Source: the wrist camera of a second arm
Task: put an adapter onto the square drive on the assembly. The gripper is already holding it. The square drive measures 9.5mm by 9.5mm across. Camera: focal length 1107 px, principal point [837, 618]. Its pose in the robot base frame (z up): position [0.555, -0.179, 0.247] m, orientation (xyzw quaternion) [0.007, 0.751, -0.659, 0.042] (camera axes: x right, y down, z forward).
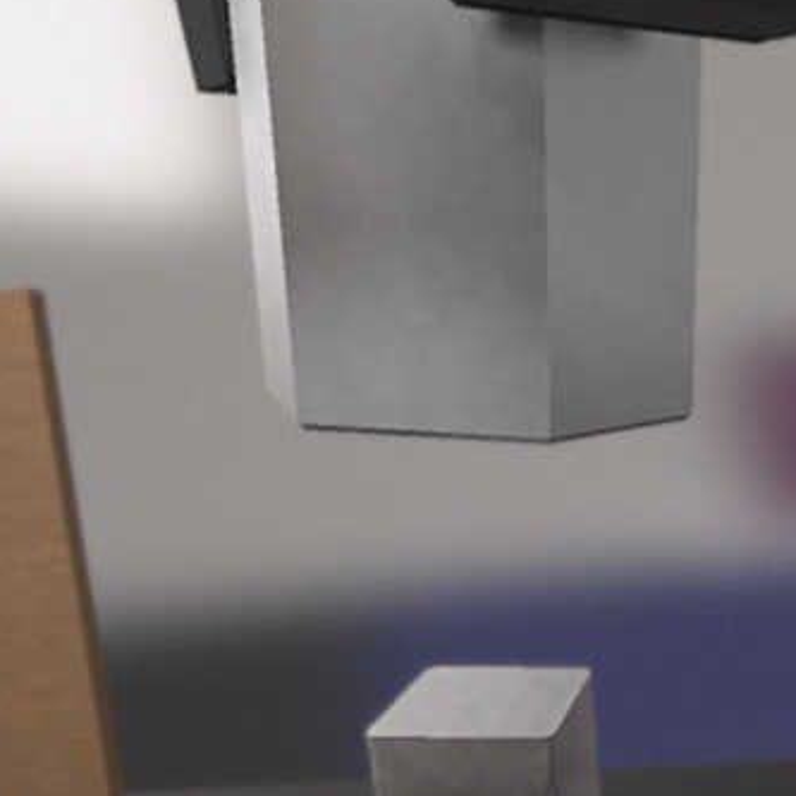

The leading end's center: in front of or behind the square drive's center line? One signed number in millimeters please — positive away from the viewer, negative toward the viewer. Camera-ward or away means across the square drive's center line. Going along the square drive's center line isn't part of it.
-1.7
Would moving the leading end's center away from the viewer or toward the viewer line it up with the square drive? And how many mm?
away, 1.7 mm
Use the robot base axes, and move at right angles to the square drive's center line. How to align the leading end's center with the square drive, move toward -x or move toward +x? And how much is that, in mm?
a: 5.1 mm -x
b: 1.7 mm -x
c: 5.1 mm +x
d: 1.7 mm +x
d
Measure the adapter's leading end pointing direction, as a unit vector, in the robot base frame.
[0.15, -0.19, -0.97]
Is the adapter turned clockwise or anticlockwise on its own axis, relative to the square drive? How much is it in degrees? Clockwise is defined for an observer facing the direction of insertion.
clockwise, 27°
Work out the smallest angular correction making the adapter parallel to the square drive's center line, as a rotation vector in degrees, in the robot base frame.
[0, 4, -1]
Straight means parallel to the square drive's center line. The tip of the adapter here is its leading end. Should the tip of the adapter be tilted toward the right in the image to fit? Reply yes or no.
yes
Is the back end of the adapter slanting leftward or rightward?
It slants rightward.
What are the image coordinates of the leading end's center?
[482, 407]
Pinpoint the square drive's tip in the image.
[486, 699]
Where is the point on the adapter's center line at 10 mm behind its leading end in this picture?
[474, 185]
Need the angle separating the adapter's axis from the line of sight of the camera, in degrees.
81°
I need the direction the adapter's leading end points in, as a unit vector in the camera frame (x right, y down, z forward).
[-0.07, 0.94, 0.32]
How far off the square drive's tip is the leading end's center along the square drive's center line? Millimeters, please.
15.8 mm
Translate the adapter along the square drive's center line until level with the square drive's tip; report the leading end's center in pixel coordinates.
[511, 708]
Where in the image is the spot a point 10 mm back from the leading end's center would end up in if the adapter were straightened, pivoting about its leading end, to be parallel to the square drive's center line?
[460, 185]
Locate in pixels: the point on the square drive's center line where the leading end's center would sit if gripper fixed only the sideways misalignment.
[454, 403]
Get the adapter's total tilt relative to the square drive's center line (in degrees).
4°
